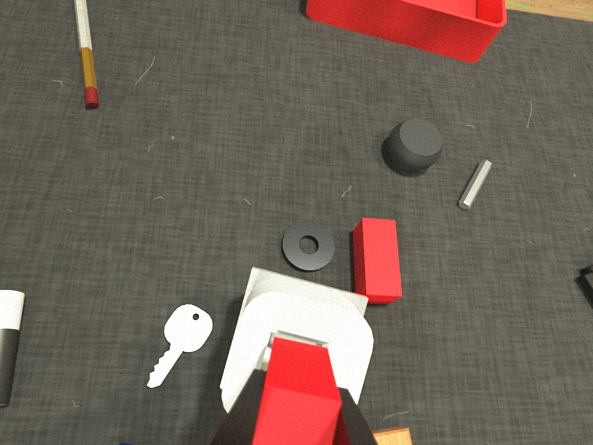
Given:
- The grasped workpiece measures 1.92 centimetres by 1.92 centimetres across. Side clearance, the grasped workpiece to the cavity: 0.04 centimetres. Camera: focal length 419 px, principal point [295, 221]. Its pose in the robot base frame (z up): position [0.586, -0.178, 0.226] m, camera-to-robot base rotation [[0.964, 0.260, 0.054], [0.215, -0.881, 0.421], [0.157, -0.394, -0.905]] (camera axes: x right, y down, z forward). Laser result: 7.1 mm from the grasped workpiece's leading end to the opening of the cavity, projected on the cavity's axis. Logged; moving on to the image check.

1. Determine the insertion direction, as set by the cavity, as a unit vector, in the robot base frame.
[0.00, 0.44, -0.90]
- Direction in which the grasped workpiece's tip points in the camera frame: [0.00, 0.00, 1.00]

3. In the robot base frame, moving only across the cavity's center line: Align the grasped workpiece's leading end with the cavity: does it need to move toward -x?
Yes

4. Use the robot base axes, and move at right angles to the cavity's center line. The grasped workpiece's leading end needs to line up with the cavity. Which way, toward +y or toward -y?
-y

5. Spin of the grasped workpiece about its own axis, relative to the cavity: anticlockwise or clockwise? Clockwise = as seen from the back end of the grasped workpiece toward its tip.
Anticlockwise

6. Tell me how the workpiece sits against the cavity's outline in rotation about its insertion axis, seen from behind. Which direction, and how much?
Counterclockwise, 3 degrees
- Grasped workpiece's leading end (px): [295, 368]
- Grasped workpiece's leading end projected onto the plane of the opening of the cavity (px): [294, 361]
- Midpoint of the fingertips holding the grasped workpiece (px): [295, 400]

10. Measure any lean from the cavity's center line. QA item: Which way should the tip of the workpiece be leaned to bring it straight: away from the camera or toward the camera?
The tip should be leaned 2° toward the camera.

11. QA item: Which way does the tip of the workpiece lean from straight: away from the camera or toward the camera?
The tip leans 2° away from the camera.
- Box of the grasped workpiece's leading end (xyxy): [262, 336, 327, 401]

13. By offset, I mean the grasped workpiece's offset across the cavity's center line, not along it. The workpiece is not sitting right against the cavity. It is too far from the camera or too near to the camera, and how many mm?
Too near to the camera, by 1.5 mm.

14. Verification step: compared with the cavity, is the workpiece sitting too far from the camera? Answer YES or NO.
NO
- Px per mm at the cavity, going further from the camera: 2.7
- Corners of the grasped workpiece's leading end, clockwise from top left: [274, 336], [327, 347], [316, 401], [262, 390]

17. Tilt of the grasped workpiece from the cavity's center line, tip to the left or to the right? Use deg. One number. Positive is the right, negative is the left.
2

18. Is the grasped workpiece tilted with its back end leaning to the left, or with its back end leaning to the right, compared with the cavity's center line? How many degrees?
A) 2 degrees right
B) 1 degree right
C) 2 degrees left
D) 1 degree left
C
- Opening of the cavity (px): [289, 365]

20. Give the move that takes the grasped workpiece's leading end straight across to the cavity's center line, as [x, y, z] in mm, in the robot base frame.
[-1.1, -1.8, -0.9]

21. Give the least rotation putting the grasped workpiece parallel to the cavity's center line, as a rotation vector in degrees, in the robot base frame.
[1, 3, 1]
